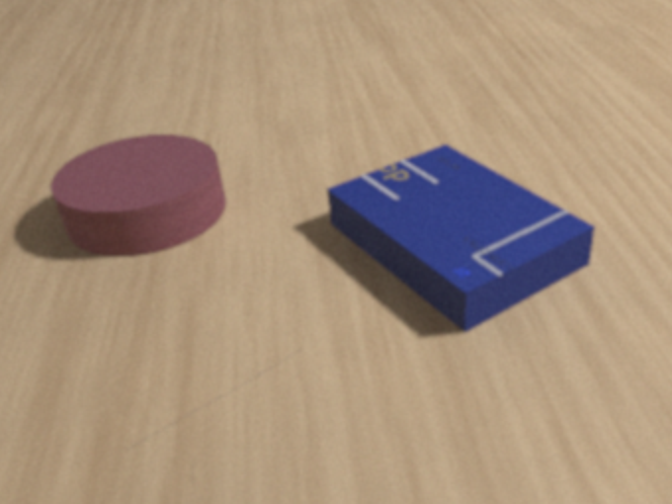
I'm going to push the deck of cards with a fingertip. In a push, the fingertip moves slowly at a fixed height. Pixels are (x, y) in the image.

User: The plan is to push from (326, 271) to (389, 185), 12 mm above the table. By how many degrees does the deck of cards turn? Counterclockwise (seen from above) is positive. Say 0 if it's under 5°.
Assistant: -36
